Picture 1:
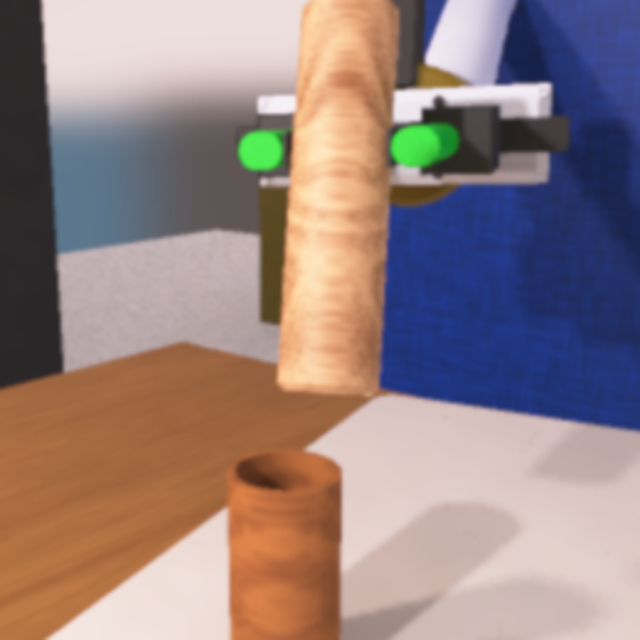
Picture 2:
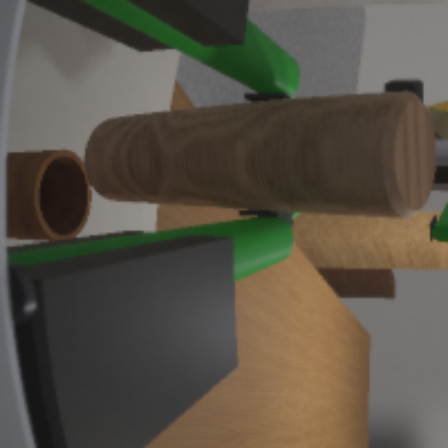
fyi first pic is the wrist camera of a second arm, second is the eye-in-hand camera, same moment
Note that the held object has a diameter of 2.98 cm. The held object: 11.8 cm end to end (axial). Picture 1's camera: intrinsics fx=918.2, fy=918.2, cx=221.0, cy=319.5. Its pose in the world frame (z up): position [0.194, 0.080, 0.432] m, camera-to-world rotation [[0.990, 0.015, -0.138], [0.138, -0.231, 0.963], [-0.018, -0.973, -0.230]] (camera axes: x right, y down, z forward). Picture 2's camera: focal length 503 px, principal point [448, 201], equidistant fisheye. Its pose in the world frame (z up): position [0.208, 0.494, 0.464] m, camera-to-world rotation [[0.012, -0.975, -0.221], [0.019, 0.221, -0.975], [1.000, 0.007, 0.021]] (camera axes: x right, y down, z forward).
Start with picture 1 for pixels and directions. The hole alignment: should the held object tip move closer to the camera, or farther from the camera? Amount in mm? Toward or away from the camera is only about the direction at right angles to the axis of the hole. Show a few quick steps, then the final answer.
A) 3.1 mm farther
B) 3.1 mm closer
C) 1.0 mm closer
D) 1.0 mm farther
Picture 1: tip at [327, 392], hole at [284, 470]
Picture 2: tip at [114, 159], hole at [64, 195]
Let g be the gap along the axis, d the offset away from picture 1's camera, and s the offset to the right in picture 1
s ≈ 12.7 mm
In picture 1 it looks 22.7 mm out along the axis: 0.92 g + 0.38 d - 0.01 s = 22.7
In picture 2 it looks 19.0 mm out along the axis: 0.74 g - 0.65 d - 0.18 s = 19.0
Solving: g = 26.1 mm, d = -3.1 mm
Answer: A
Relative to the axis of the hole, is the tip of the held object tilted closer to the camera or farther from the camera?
Closer
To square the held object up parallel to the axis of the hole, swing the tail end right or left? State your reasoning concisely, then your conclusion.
Tip at [327, 392]
50 mm back along its center line: [337, 225]
If it were straight, that would be at [328, 223]
The difference has a component of 10.1 px right
At about 3.46 px/mm, that's 10.1 / 3.46 = 2.9 mm
Its tail end leans asin(2.9 / 50) = 3° that way, so its tip points left
Answer: Left
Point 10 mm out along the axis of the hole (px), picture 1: [284, 439]
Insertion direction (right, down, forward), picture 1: [0.02, 0.97, 0.23]
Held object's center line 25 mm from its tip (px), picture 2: [155, 158]
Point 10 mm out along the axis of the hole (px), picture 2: [83, 195]
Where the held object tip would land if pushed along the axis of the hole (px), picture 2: [64, 161]
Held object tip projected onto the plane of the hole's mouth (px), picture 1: [326, 475]
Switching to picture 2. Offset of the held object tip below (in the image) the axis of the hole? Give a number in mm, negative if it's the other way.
-13.1
